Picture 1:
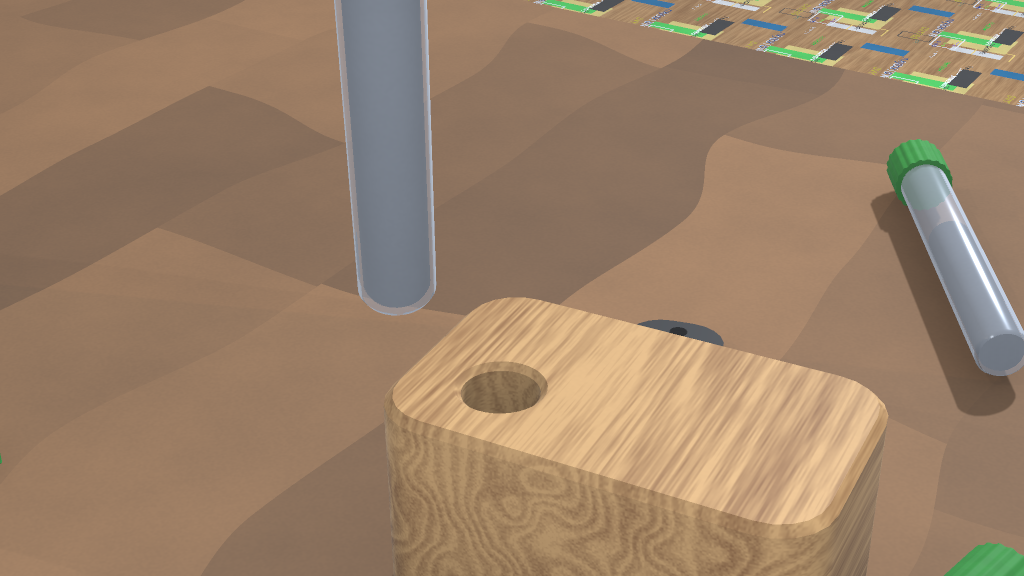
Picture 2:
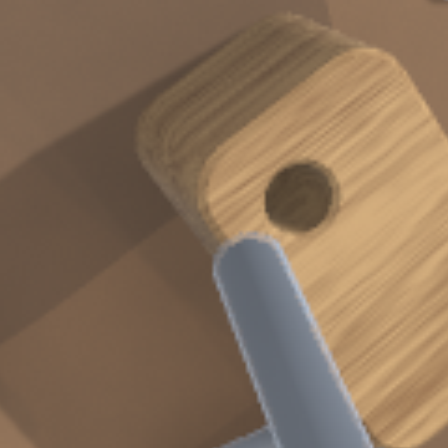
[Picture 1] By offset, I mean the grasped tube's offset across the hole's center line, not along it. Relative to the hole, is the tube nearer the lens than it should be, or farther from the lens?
Nearer

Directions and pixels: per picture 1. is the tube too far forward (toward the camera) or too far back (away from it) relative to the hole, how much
too far forward, 9.3 mm

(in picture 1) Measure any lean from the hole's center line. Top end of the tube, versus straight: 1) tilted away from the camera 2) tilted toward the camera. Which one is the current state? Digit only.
2

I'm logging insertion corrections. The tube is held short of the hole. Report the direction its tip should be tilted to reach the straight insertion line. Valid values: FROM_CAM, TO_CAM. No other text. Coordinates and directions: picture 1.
TO_CAM

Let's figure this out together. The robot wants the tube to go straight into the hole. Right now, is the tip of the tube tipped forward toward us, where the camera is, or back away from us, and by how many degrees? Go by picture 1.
Back away from us, 15 degrees.

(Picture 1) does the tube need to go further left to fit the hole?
no
